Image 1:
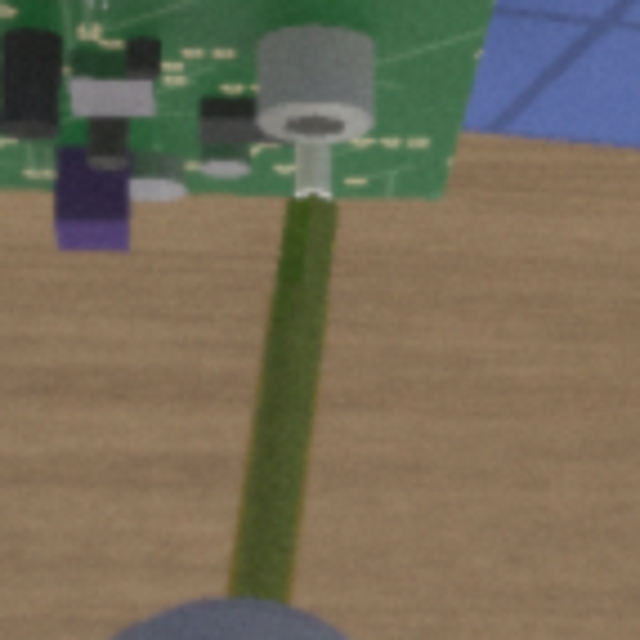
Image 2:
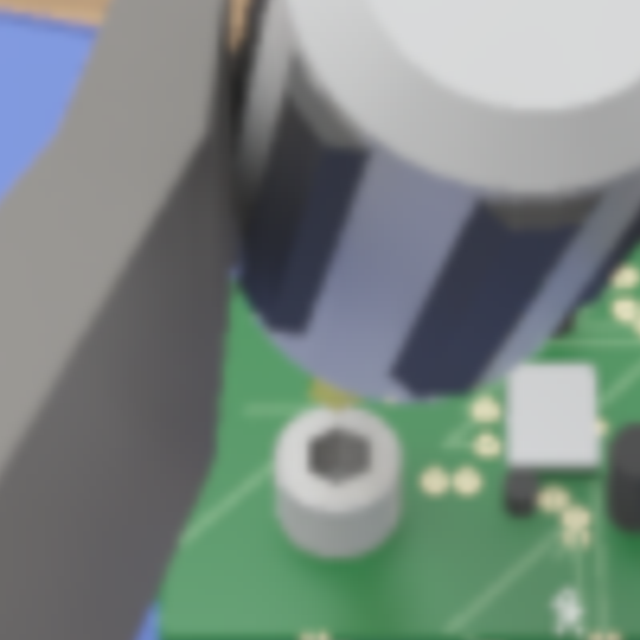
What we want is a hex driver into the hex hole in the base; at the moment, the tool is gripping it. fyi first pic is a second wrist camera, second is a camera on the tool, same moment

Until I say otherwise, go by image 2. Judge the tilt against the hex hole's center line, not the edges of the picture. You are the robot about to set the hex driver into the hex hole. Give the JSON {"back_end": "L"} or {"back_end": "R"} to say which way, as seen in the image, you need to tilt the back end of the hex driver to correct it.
{"back_end": "L"}
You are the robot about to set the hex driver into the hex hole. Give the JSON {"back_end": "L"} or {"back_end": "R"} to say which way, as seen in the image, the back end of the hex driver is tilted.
{"back_end": "R"}
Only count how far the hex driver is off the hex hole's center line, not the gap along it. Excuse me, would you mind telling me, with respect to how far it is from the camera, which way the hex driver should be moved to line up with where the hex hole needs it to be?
Nearer the camera
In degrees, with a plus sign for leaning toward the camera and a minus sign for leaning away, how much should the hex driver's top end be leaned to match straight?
-23°
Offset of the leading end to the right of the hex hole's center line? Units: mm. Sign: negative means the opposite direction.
0.1
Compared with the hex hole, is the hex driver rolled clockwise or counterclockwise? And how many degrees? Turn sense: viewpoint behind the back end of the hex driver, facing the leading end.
Unclear from this view: probably between 16° clockwise and 12° counterclockwise. I'd look again from closer, or from another side.
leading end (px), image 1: (313, 209)
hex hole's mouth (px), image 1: (315, 126)
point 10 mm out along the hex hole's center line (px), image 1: (313, 242)
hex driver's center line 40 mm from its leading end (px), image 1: (255, 616)
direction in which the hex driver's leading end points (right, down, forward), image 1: [0.12, -0.77, 0.62]
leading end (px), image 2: (337, 382)
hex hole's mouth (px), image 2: (337, 455)
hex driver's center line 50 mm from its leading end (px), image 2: (412, 210)
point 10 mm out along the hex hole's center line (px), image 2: (336, 380)
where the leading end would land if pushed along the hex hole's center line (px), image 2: (338, 430)
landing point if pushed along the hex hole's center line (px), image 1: (314, 135)
